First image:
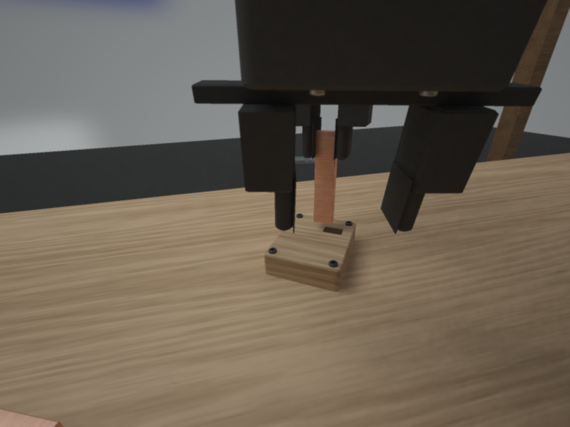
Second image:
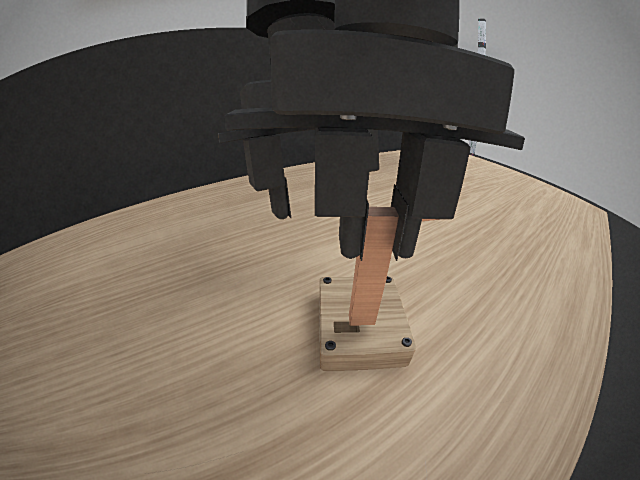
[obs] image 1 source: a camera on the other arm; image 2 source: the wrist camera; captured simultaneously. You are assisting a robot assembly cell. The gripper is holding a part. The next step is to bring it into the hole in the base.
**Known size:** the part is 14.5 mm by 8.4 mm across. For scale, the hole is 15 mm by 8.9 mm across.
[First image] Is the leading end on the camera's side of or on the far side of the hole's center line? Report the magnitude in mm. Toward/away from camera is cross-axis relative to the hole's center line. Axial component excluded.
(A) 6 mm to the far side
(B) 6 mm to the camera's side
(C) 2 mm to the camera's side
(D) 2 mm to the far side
D

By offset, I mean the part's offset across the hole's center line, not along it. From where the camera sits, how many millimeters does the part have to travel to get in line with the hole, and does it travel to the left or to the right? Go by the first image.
8 mm, to the right

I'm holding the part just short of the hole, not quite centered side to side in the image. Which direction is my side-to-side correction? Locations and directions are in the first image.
Rightward.

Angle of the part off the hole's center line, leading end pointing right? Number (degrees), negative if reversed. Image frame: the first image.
0
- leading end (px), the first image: (323, 220)
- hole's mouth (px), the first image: (333, 230)
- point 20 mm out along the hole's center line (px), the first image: (334, 207)
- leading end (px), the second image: (361, 319)
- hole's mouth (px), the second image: (346, 326)
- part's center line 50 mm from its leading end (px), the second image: (374, 248)
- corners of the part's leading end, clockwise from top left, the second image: (348, 314), (373, 313), (375, 324), (349, 325)
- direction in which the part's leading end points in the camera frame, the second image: [-0.01, 0.83, 0.56]
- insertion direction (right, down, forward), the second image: [0.00, 0.86, 0.51]
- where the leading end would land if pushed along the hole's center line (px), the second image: (360, 327)
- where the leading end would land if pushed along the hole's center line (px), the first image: (323, 228)

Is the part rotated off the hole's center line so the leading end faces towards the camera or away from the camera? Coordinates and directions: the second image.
away

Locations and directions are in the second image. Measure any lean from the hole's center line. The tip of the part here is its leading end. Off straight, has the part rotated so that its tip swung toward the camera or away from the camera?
Away from the camera
